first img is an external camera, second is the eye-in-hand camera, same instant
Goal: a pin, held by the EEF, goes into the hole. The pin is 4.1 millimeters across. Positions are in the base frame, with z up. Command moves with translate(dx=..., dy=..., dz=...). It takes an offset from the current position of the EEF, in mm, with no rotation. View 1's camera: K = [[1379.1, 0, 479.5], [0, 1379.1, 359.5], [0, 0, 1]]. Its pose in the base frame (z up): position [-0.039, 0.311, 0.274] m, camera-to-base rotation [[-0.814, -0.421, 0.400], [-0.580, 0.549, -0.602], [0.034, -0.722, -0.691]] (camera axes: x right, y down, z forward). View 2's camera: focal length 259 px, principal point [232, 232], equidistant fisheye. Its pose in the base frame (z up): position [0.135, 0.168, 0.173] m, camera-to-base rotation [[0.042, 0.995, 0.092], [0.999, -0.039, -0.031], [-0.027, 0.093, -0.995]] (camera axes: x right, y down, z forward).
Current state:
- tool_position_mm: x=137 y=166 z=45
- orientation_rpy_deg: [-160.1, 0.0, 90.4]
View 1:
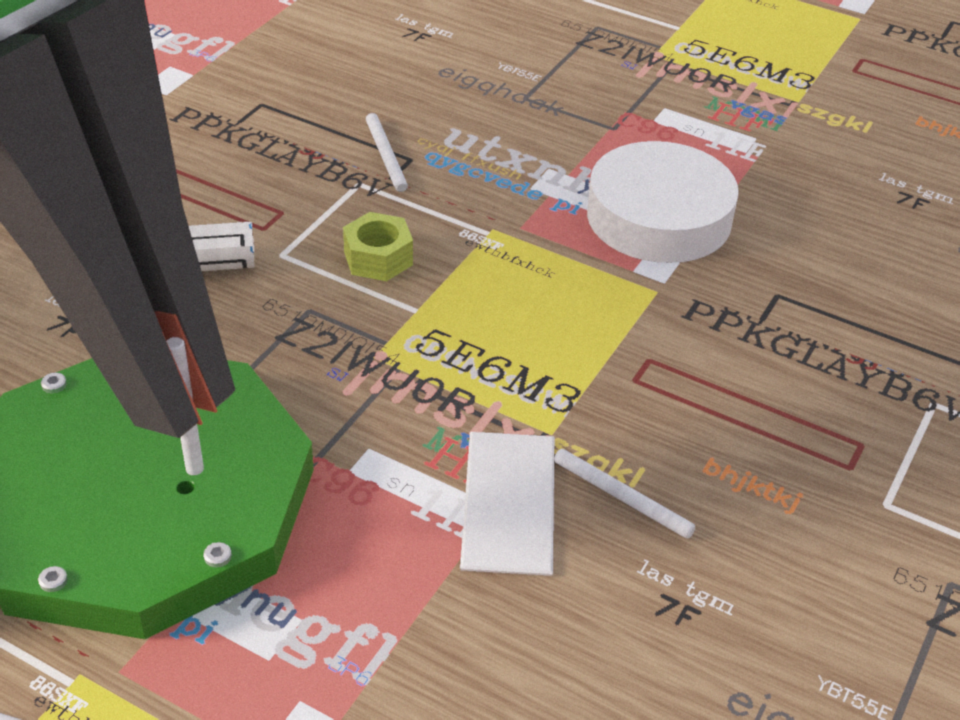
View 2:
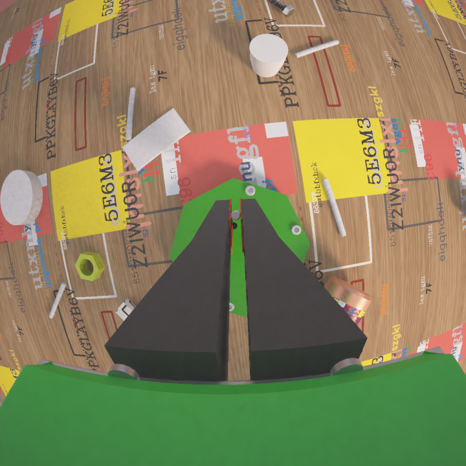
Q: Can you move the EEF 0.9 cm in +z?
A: translate(dx=0, dy=0, dz=9)
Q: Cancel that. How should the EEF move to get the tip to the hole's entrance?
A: translate(dx=8, dy=-2, dz=-14)
